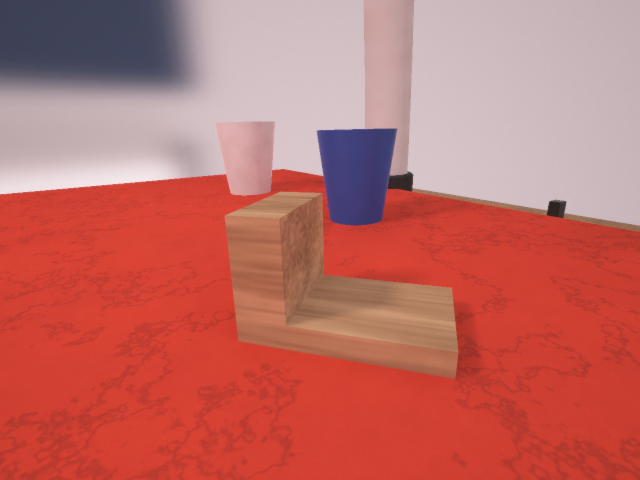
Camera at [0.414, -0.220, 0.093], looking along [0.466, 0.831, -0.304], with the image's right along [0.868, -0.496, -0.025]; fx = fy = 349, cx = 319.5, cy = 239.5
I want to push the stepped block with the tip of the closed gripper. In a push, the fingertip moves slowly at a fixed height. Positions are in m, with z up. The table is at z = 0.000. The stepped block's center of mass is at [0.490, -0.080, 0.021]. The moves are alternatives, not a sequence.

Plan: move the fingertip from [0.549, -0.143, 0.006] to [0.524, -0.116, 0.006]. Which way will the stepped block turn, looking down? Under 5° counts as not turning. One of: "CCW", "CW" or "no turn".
no turn

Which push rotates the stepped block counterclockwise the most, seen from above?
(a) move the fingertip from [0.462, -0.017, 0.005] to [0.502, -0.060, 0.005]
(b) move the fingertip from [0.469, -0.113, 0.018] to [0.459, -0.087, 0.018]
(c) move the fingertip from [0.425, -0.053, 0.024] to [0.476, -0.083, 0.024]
(c)

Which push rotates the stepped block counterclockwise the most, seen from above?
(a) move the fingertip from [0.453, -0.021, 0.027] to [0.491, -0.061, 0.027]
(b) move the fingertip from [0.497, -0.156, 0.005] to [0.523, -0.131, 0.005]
(b)
